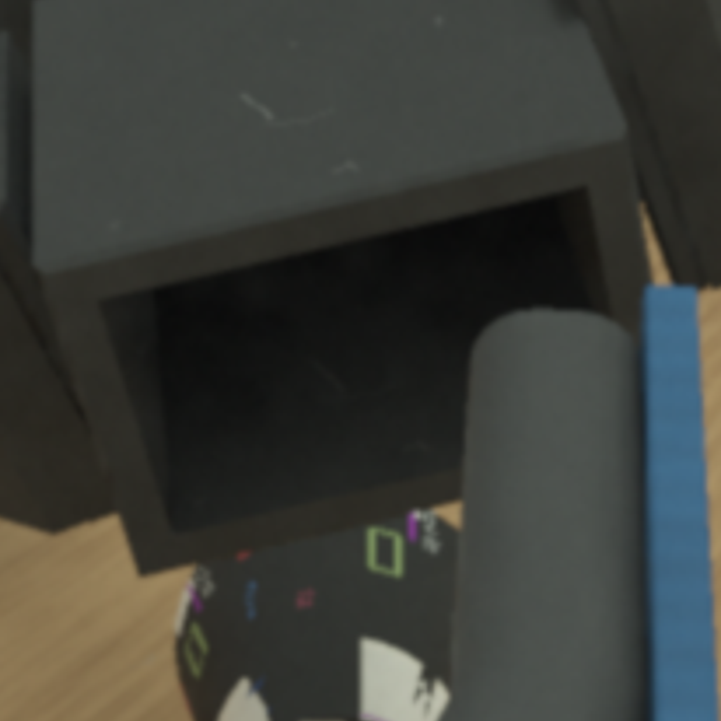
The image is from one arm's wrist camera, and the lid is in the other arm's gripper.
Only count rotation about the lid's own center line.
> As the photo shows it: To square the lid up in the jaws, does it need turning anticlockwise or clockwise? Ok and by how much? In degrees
9 degrees anticlockwise
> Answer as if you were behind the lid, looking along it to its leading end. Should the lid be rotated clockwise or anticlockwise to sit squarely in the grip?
clockwise
